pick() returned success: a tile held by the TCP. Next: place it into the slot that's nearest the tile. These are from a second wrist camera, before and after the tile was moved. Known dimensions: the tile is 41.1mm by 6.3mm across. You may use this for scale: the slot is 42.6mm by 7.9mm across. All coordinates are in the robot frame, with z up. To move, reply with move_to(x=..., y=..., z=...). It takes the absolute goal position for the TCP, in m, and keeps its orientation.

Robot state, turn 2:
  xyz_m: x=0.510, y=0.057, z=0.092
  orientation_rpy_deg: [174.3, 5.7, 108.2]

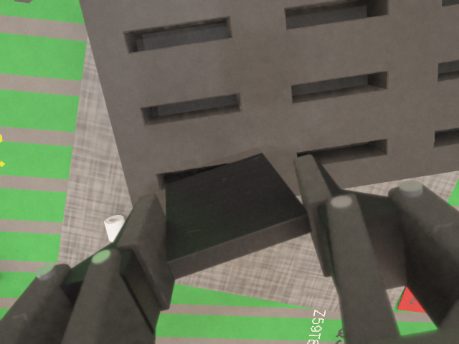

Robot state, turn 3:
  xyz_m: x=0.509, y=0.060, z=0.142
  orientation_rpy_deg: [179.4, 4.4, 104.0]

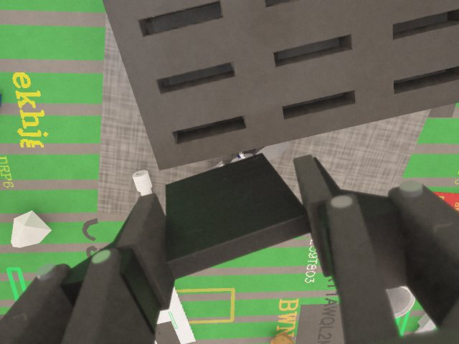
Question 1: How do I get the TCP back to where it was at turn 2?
move_to(x=0.510, y=0.057, z=0.092)
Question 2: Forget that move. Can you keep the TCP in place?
move_to(x=0.509, y=0.060, z=0.142)
